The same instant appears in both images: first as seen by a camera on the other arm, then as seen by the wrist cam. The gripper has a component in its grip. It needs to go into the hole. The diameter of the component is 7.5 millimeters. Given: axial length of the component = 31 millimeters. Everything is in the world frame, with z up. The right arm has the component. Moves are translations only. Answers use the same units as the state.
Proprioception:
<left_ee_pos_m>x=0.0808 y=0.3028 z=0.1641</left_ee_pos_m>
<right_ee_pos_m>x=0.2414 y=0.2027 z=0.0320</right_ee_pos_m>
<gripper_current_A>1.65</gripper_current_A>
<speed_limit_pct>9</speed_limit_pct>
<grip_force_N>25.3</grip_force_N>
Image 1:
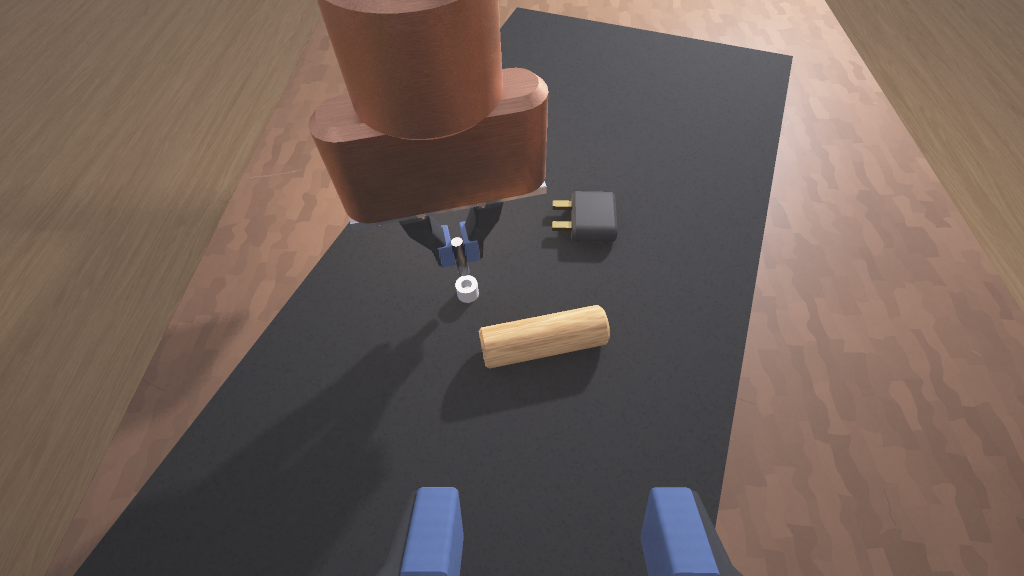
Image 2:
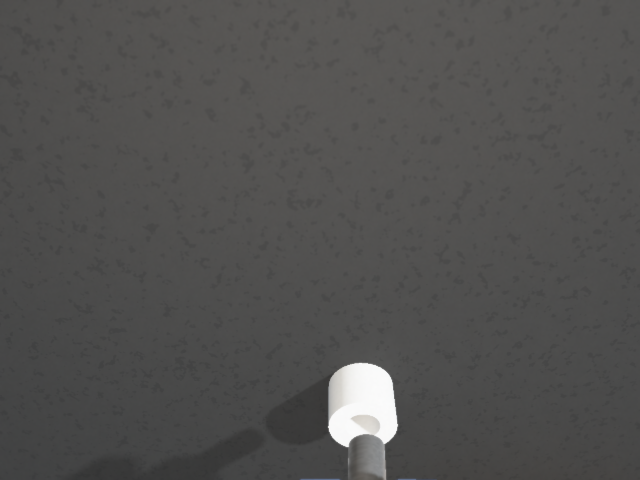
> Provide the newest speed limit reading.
9%

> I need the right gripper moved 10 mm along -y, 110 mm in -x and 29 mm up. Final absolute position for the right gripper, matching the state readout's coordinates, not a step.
x=0.1314 y=0.1927 z=0.0610

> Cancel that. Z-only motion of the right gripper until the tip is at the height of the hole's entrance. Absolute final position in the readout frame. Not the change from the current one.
x=0.2414 y=0.2027 z=0.0231
